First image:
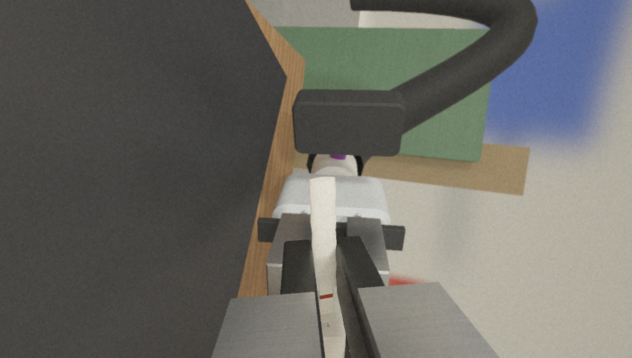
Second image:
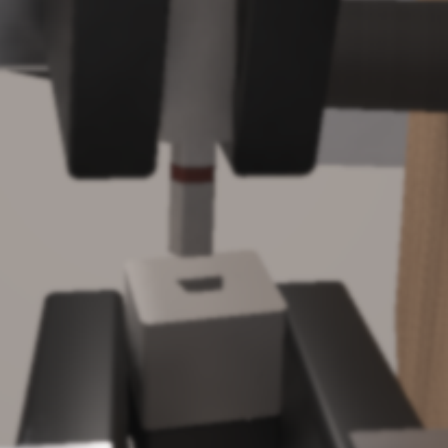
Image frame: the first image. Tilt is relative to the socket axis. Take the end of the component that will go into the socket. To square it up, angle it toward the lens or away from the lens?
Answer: Toward the lens
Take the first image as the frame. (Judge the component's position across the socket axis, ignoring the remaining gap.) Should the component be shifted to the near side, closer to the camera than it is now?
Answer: Yes
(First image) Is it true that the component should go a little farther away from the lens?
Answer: No
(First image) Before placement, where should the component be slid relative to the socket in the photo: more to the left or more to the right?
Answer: It should be slid more to the left.
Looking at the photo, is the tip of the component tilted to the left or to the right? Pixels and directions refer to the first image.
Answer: To the right.
